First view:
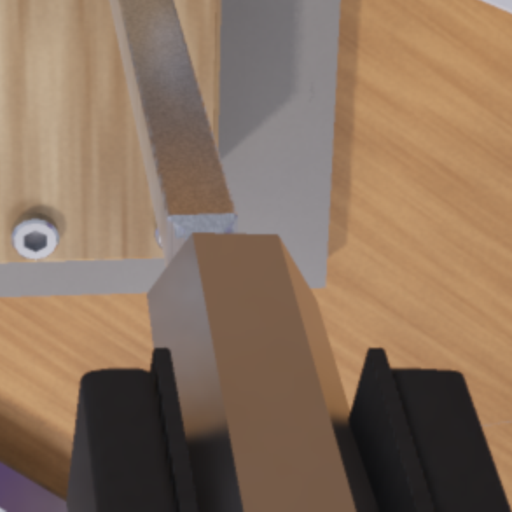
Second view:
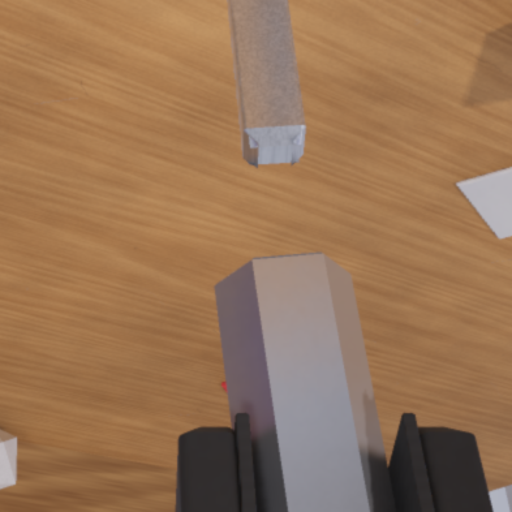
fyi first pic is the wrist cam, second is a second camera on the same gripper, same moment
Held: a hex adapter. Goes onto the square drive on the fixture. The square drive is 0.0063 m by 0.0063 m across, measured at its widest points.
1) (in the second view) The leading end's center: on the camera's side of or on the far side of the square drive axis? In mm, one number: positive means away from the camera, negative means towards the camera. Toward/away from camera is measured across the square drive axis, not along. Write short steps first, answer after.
The second view: leading end at [282, 277], square drive at [275, 154]
The first view: leading end at [230, 294], square drive at [204, 253]
Let g be the gap along the axis, d the offset away from the second view's camera, and s the offset to the right in the second view
s ≈ -0.7 mm
In the second view it looks 12.1 mm out along the axis: 0.87 g + 0.5 d = 12.1
In the first view it looks 3.6 mm out along the axis: 0.59 g - 0.8 d - 0.1 s = 3.6
Solving: g = 11.5 mm, d = 4.1 mm
Answer: 4.1
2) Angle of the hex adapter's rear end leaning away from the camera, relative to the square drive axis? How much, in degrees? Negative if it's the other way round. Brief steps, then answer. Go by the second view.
If it were straight, the hex adapter would be seen about 66° from end-on
It's seen about 69° from end-on
Its rear end leans 69 - 66 = 3° away from the camera, so its leading end points towards the camera
Answer: 3
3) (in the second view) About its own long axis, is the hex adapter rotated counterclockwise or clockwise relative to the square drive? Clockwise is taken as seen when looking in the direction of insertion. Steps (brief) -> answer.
Across its leading end, its midline runs from [229, 292] to [337, 261]
Matched to the square drive, that would run from [222, 283] to [341, 271]
So it's rolled about 28° counterclockwise
Answer: counterclockwise
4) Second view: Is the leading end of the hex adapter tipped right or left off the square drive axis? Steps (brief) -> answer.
Leading end at [282, 277]
20 mm back along its center line: [315, 485]
If it were straight, that would be at [306, 483]
The difference has a component of 8.6 px right
At about 11.17 px/mm, that's 8.6 / 11.17 = 0.8 mm
Its rear end leans asin(0.8 / 20) = 2° that way, so its leading end points left
Answer: left
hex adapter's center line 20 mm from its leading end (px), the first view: [265, 458]
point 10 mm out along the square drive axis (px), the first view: [222, 324]
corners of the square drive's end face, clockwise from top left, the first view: [175, 230], [234, 228], [232, 276], [175, 278]
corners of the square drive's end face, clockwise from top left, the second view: [250, 143], [301, 140], [299, 166], [249, 169]
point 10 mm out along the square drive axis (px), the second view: [285, 243]
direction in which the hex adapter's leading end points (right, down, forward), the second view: [-0.08, -0.83, 0.54]
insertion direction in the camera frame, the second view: [-0.04, -0.81, 0.59]
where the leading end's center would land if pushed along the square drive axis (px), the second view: [270, 175]
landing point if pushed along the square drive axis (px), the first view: [209, 213]
